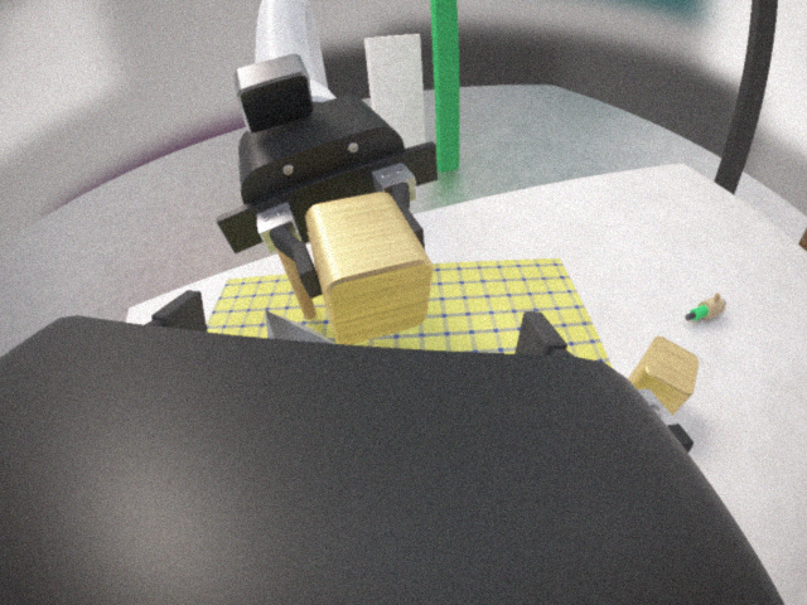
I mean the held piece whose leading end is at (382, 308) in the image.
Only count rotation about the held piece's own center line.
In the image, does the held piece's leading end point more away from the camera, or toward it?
Toward
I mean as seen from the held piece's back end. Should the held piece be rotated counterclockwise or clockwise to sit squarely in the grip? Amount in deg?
Clockwise, 8°
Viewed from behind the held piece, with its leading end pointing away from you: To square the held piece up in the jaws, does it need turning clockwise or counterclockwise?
Clockwise
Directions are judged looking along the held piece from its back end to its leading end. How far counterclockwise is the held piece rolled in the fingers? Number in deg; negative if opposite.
+8
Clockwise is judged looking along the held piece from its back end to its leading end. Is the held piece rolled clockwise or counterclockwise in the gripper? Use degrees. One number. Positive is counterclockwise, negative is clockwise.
+8
